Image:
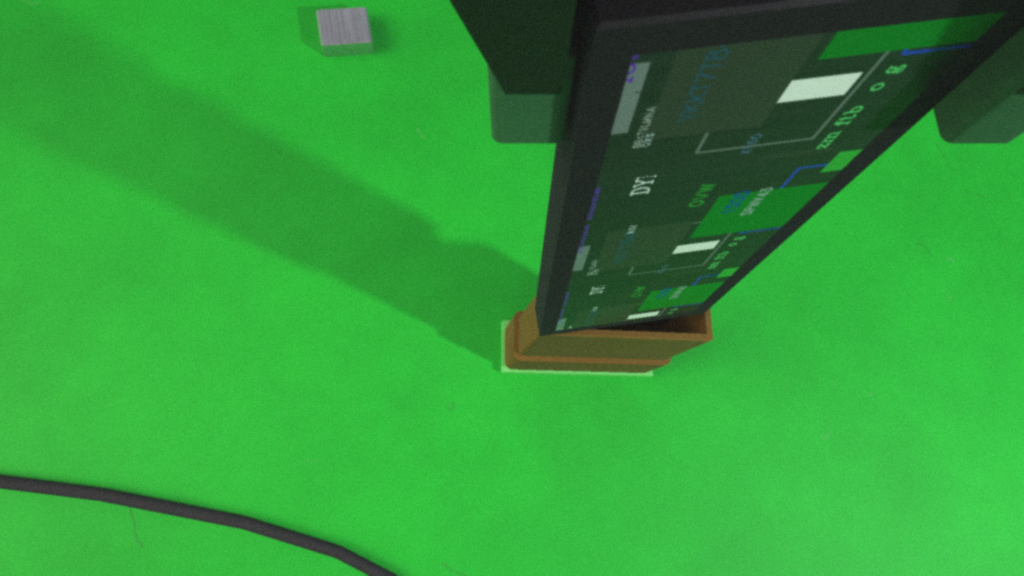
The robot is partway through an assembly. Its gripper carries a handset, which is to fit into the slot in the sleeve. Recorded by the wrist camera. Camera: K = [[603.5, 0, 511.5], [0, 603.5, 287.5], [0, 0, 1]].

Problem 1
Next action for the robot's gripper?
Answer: Tilt the handset's tail end 9 degrees to the right, pivoting on its leading end. Twist it 8 degrees clockwise, as seen from its tail end. Move the handset 4.6 mm to the right. Then guide it straight in.
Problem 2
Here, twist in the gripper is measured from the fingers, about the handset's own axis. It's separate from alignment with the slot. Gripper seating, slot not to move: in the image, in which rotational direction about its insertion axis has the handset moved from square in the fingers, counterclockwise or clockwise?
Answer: Counterclockwise
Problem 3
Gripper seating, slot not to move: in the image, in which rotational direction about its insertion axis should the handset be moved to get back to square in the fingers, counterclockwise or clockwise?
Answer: Clockwise
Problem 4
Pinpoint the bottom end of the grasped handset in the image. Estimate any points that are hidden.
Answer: (618, 311)
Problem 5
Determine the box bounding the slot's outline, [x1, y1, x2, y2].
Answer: [546, 294, 707, 333]
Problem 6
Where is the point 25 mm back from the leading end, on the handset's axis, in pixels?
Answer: (634, 285)
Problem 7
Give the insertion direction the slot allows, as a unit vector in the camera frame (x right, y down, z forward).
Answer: [-0.16, 0.28, 0.95]
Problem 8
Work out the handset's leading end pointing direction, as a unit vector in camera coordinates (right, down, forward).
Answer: [0.00, 0.31, 0.95]
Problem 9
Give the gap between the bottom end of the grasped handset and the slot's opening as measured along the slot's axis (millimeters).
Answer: 4.5
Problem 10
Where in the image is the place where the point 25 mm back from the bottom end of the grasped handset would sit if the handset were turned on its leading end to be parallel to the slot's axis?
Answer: (649, 288)
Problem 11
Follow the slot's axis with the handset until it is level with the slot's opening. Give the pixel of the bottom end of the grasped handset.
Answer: (614, 314)
